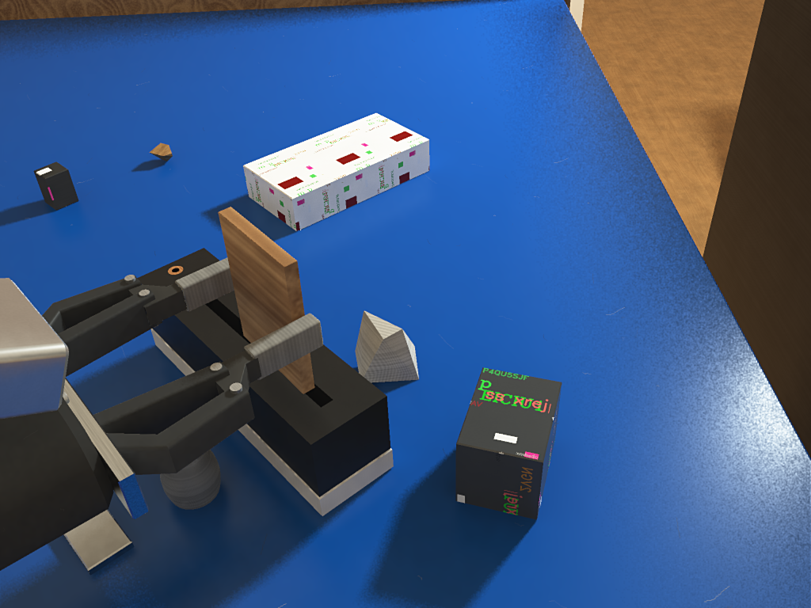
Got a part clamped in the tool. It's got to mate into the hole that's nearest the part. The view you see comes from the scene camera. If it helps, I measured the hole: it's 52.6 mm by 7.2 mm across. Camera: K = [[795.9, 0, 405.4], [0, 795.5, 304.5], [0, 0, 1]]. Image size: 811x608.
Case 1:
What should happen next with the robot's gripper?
Shift the part 6.5 mm right and 0.7 mm farther from the camera. Then guide it straight in.
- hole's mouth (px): (294, 374)
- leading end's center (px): (277, 360)
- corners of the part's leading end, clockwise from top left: (243, 335), (254, 330), (314, 387), (303, 394)
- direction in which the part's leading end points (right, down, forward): [0.02, 0.76, 0.65]
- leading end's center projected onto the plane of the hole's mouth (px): (281, 378)
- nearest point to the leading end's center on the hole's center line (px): (291, 357)
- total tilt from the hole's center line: 2 degrees
